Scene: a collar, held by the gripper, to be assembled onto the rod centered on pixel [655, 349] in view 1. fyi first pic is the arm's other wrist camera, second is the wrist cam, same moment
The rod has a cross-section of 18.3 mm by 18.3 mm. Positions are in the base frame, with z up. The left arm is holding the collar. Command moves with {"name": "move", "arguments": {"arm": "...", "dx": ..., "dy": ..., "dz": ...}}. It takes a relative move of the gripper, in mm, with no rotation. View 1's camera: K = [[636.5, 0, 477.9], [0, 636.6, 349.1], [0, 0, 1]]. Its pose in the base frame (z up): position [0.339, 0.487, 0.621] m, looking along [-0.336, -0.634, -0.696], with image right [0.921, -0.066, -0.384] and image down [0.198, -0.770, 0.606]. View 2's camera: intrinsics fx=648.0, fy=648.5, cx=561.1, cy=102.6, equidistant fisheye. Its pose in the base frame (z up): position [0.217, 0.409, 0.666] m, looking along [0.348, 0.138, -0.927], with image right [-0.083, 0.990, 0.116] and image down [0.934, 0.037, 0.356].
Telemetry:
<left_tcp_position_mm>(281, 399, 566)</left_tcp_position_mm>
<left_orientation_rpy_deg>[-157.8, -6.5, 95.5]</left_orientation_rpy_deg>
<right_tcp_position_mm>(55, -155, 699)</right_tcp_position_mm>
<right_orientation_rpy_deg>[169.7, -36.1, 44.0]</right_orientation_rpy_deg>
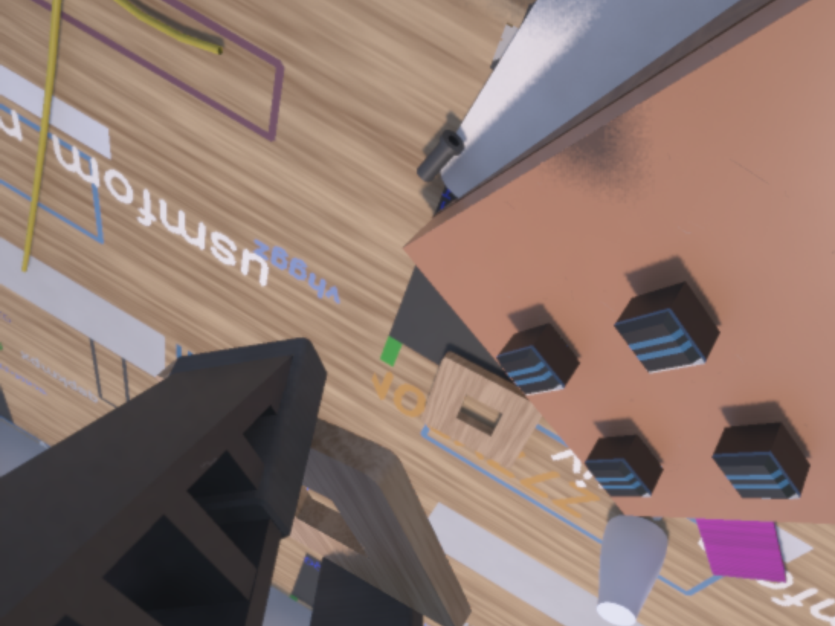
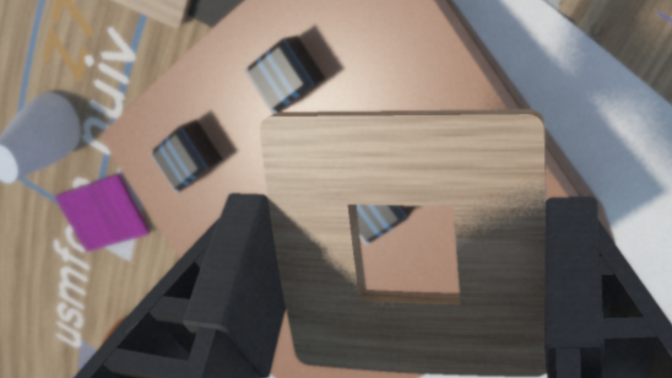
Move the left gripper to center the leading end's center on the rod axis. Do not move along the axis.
{"name": "move", "arguments": {"arm": "left", "dx": 28, "dy": -34, "dz": 0}}
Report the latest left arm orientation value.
[-157.8, -6.5, 95.5]
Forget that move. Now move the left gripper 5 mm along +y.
{"name": "move", "arguments": {"arm": "left", "dx": 0, "dy": 5, "dz": 0}}
